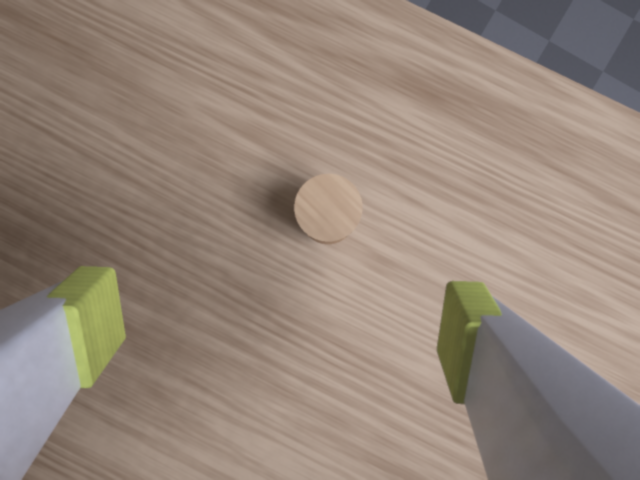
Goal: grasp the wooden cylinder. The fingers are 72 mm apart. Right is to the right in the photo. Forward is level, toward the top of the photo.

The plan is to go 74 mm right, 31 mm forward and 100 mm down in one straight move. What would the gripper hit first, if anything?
The wooden cylinder
